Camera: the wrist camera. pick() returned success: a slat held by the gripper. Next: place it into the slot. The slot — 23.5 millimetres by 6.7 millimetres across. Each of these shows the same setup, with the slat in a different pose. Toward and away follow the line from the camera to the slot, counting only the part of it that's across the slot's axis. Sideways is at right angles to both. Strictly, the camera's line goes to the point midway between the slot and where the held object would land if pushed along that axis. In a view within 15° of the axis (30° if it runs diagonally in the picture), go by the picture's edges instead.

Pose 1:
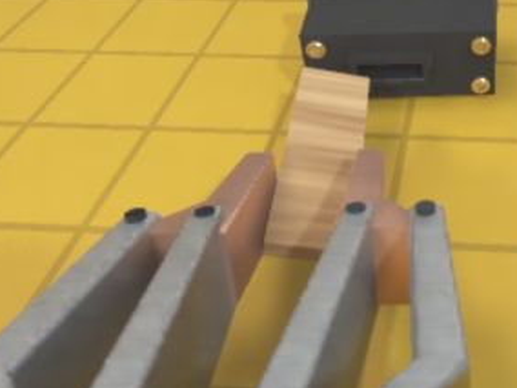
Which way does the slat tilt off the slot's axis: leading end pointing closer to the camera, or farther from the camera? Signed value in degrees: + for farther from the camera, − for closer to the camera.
-0.7
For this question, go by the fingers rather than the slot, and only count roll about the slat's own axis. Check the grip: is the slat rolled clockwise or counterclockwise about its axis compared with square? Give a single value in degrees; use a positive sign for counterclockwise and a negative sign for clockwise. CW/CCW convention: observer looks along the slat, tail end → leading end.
-15.6
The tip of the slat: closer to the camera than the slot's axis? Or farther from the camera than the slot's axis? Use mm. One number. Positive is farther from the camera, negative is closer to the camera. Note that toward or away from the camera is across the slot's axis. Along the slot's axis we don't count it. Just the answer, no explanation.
-2.6
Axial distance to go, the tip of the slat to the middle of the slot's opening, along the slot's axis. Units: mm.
11.9 mm

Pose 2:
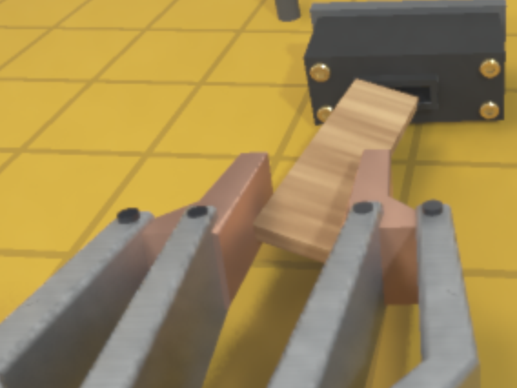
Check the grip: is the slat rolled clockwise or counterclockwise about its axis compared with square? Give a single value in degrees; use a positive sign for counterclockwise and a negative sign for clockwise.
-12.4
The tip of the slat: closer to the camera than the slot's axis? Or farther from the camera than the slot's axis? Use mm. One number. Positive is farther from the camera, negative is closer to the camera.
-2.6
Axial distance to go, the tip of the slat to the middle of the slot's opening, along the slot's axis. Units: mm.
3.8 mm

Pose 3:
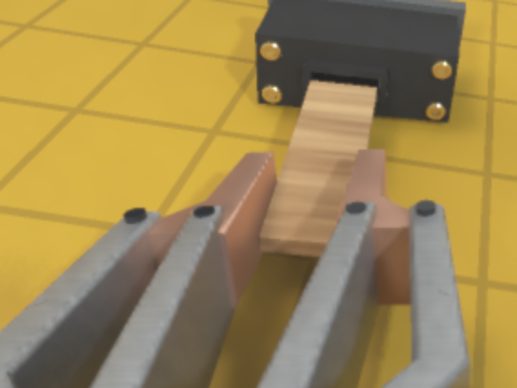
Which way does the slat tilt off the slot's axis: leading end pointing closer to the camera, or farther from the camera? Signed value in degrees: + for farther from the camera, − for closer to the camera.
0.0
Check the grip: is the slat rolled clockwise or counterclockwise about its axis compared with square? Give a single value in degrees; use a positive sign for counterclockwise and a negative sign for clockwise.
-9.0
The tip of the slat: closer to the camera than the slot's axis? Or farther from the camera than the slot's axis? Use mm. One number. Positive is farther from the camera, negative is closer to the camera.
0.3
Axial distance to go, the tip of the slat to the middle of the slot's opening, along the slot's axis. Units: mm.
3.3 mm

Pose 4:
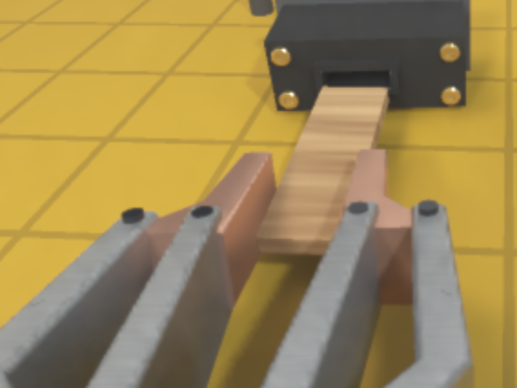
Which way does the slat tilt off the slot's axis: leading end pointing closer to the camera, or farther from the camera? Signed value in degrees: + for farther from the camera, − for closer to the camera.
-1.7
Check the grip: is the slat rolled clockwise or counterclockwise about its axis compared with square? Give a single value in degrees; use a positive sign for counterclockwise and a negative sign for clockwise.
-0.2
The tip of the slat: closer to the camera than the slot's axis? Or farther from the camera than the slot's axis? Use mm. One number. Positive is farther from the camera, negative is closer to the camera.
2.0
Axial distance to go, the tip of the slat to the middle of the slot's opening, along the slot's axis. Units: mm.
5.8 mm

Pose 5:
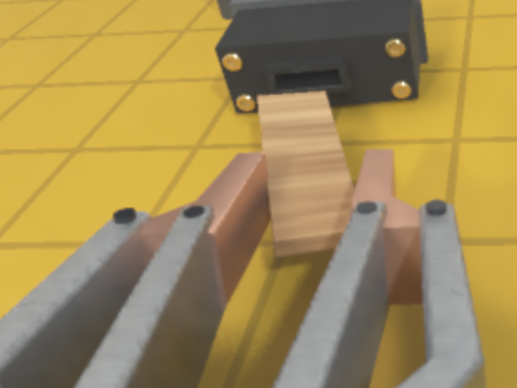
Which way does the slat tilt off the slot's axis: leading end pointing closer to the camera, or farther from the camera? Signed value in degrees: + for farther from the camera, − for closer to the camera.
8.8
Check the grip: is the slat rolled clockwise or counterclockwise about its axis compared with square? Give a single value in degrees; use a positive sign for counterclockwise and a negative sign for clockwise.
-6.9
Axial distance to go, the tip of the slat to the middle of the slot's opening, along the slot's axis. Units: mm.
13.8 mm

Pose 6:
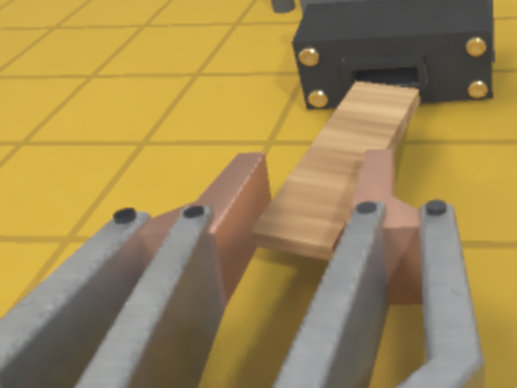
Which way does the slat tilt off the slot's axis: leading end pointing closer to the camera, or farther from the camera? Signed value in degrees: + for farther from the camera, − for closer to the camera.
-3.7
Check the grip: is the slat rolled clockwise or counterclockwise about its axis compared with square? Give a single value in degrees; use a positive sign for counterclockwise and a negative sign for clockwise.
0.1
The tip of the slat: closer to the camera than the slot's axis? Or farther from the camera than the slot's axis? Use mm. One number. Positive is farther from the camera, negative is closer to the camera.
-0.7
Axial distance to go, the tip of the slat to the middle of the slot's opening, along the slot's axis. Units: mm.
10.0 mm

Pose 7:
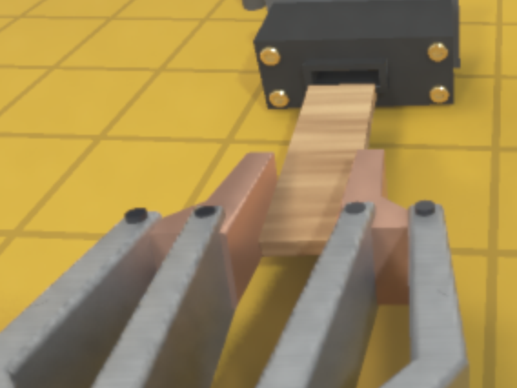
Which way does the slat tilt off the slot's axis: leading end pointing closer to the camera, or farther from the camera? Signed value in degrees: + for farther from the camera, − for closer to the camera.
0.0
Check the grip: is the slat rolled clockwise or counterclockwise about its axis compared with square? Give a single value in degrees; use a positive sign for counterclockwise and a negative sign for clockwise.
0.0
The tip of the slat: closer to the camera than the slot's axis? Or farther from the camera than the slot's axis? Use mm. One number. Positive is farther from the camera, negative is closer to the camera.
0.0
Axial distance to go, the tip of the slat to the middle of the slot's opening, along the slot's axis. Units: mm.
8.0 mm

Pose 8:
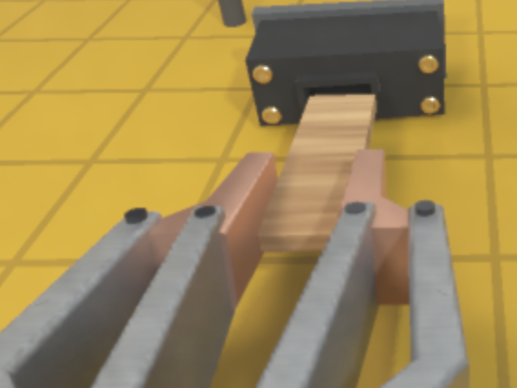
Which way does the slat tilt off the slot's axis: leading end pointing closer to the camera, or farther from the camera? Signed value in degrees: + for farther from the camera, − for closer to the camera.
3.6
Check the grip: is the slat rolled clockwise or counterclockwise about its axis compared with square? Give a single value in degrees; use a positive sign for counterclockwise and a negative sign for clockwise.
0.2
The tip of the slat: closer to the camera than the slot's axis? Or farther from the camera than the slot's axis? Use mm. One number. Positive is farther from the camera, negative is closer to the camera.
-2.7
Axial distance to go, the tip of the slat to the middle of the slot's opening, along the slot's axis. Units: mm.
8.8 mm
